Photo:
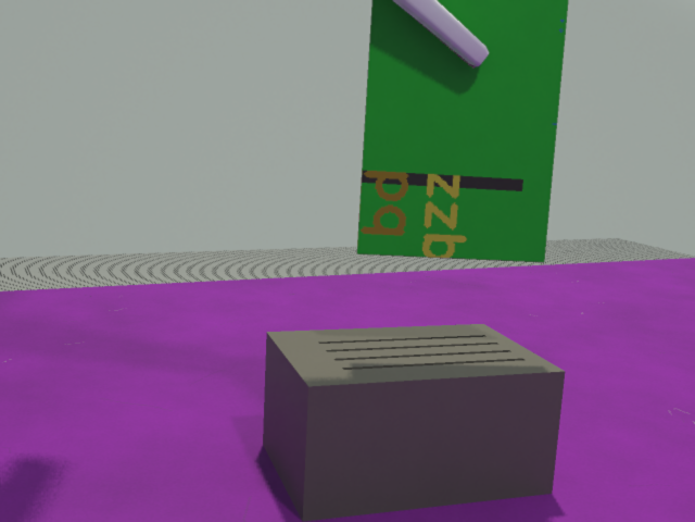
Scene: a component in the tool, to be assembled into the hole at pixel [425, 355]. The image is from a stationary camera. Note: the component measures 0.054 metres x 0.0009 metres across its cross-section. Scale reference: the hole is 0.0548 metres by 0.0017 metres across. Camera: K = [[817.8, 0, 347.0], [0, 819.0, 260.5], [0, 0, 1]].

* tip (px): (451, 258)
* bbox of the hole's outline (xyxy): [335, 350, 510, 360]
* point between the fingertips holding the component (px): (478, 60)
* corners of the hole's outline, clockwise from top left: (335, 358), (507, 350), (510, 351), (337, 360)
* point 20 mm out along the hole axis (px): (430, 287)
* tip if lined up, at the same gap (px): (432, 258)
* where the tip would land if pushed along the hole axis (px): (444, 354)
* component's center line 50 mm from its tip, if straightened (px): (465, 77)
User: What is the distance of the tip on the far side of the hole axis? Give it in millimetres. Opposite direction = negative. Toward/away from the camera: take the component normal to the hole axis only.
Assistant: 2
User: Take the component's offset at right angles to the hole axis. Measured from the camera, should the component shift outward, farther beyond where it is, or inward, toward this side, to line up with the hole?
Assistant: Inward
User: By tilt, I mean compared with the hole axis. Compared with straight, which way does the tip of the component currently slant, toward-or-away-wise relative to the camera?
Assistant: Toward the camera
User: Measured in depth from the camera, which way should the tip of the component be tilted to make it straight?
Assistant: Away from the camera
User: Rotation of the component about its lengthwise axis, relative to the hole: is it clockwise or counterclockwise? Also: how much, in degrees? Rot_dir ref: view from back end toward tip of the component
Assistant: clockwise, 12°
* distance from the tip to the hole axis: 6 mm
